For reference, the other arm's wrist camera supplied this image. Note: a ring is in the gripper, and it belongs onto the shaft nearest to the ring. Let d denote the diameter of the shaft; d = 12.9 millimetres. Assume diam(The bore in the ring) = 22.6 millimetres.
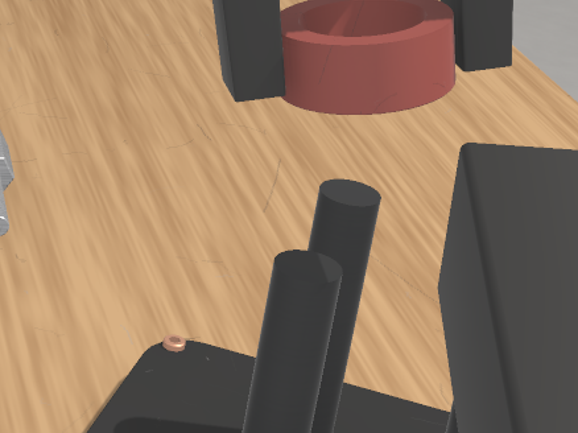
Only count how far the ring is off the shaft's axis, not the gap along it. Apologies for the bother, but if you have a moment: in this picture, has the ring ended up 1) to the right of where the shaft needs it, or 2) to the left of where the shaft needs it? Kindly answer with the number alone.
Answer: 1

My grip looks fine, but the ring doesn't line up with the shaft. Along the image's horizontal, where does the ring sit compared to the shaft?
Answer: To the right of it.

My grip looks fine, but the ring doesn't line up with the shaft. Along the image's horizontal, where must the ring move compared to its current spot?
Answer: To the left of it.

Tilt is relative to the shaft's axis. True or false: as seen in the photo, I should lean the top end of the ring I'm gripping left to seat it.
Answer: False
